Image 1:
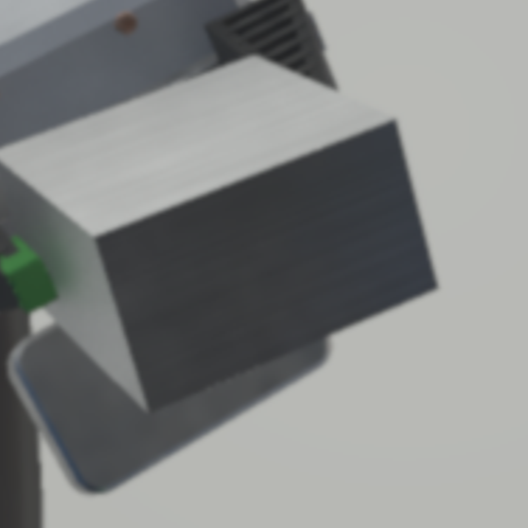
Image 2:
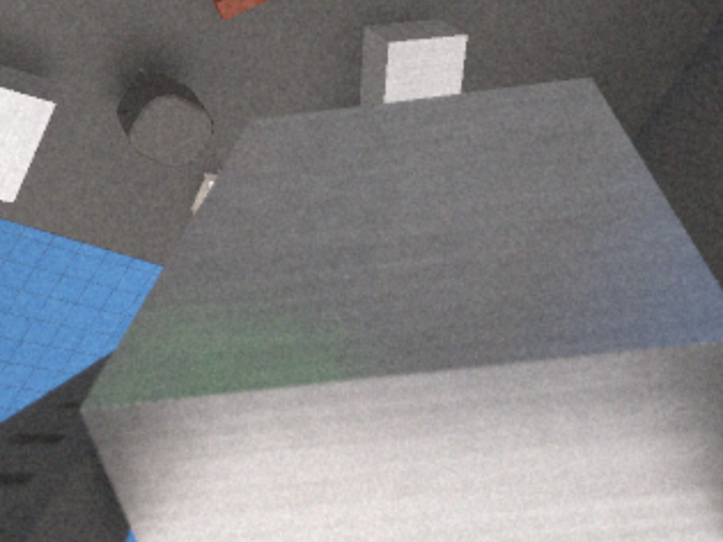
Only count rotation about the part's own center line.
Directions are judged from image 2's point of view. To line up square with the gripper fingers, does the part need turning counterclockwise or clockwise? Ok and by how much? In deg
clockwise, 7°

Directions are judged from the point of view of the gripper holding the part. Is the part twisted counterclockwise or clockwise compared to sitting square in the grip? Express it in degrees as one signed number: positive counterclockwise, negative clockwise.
7

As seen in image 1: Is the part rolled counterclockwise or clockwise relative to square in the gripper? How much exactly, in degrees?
clockwise, 7°
